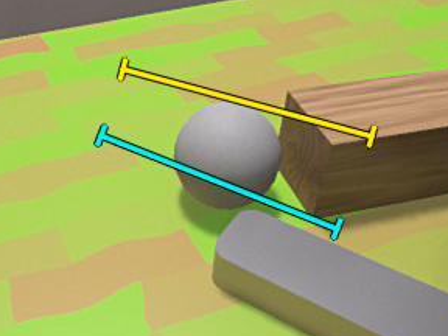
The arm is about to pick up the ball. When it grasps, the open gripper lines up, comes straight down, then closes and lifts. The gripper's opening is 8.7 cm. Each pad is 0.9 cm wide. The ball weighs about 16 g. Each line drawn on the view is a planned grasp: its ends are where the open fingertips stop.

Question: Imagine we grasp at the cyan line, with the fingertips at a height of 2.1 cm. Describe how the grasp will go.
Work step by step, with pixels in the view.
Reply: Open fingertips: (101, 135) and (337, 228)
Way in: clear.
The fingers overlap it by 1.2 cm from their tips.
They only catch its edge, so the first finger pushes it aside.
Answer: A finger catches its edge, and pushes it aside.
